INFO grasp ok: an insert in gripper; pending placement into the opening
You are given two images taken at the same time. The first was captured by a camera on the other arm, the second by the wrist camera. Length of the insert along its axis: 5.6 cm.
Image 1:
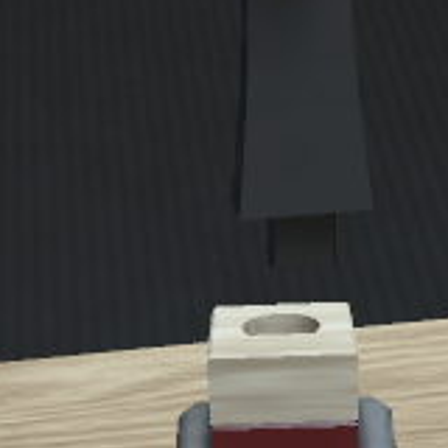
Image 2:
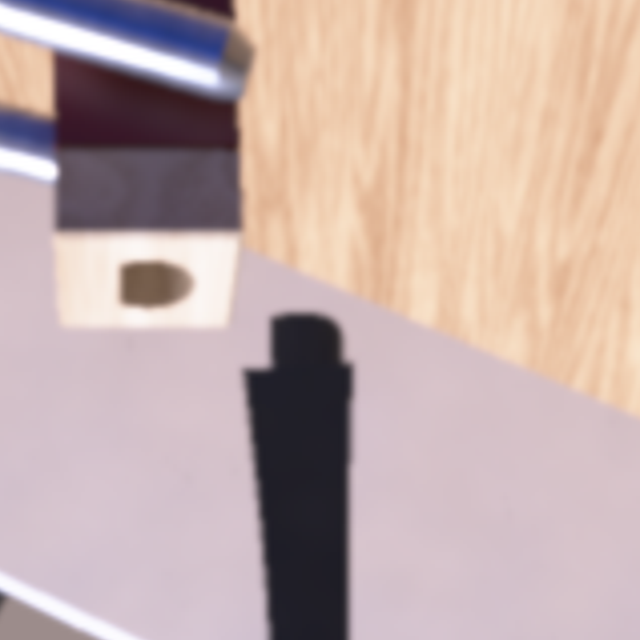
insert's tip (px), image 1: [301, 262]
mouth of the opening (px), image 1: [281, 326]
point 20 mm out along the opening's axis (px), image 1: [274, 118]
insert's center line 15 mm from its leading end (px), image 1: [298, 118]
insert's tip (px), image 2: [296, 332]
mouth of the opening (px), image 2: [147, 285]
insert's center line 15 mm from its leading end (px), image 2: [304, 510]
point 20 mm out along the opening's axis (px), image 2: [152, 526]
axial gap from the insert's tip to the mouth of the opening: 2.8 mm
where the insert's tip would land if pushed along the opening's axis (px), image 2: [295, 300]
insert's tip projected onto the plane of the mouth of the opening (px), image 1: [302, 287]
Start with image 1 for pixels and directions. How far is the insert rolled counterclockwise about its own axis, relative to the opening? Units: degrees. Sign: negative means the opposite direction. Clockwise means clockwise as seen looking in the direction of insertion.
7
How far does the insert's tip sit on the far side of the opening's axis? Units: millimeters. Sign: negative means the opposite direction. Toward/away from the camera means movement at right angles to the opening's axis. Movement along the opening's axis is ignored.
11.8
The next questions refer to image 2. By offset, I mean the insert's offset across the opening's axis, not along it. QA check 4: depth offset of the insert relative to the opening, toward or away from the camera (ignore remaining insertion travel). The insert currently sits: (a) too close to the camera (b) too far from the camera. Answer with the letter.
b
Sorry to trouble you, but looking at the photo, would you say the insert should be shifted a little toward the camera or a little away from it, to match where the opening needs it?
toward
